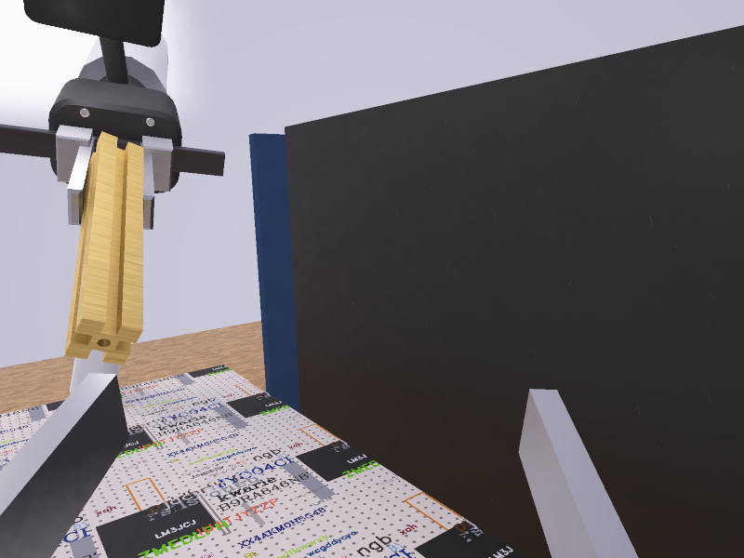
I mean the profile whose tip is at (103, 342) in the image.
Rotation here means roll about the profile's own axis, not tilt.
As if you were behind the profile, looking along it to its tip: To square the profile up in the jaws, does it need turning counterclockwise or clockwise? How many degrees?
clockwise, 17.8°
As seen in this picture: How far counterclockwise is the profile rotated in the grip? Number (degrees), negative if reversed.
-17.8
